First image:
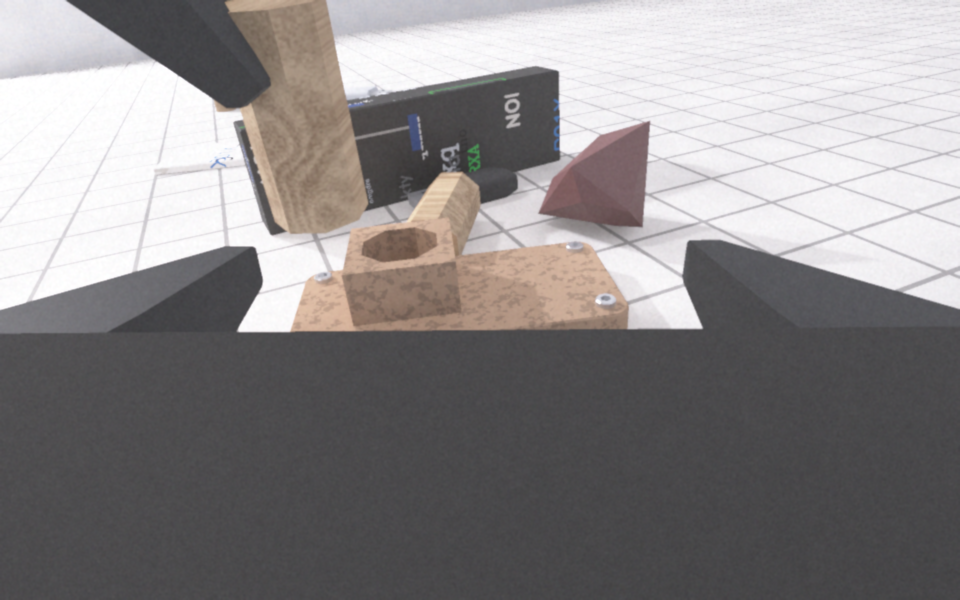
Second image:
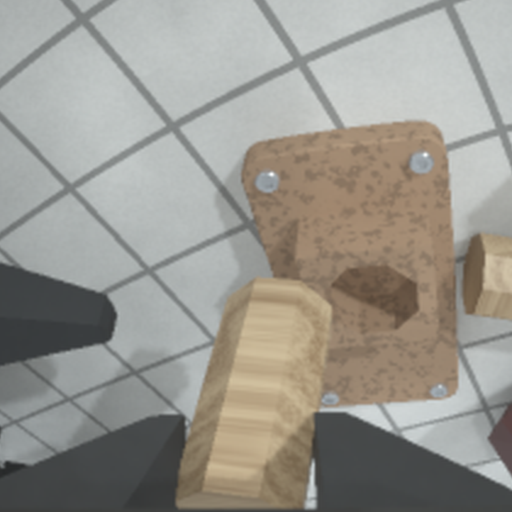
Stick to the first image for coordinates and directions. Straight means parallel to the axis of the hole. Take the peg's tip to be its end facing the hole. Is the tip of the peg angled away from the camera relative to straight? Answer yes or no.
yes
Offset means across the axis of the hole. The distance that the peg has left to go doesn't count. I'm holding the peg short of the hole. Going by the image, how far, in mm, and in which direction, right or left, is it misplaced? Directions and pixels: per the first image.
16.0 mm, left
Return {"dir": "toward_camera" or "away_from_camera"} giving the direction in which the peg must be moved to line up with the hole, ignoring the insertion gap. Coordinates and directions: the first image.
{"dir": "away_from_camera"}
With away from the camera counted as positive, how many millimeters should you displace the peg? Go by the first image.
13.1 mm
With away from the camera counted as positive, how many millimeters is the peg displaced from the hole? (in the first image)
-13.1 mm
